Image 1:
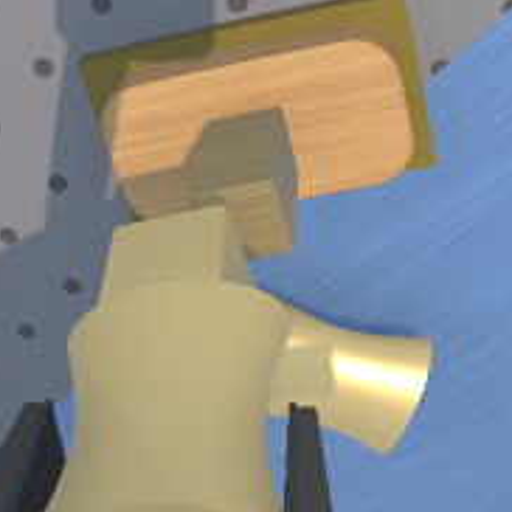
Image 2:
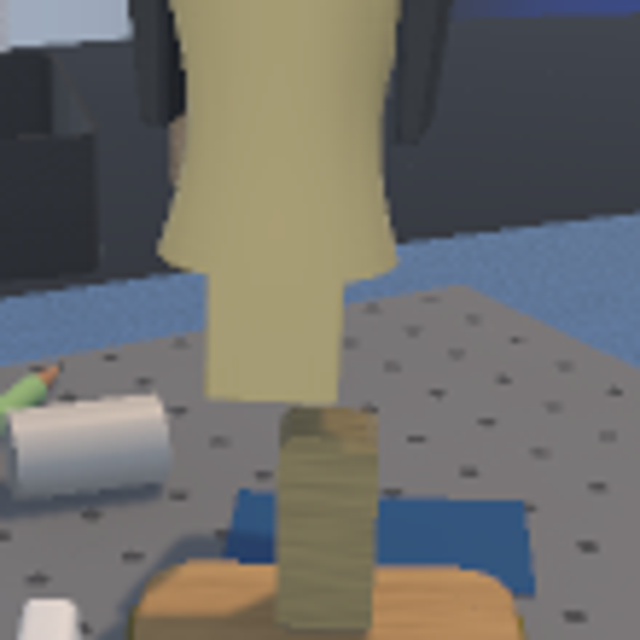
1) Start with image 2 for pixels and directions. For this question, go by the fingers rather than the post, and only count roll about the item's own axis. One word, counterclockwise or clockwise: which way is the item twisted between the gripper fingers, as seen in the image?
counterclockwise
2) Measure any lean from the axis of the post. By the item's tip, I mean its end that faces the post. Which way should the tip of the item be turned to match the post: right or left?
Right
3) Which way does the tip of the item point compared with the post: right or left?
Left
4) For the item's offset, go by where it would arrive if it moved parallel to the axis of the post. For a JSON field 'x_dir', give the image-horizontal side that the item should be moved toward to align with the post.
right
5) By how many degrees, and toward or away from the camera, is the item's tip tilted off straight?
5 degrees, away from the camera.
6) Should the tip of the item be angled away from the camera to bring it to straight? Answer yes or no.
no
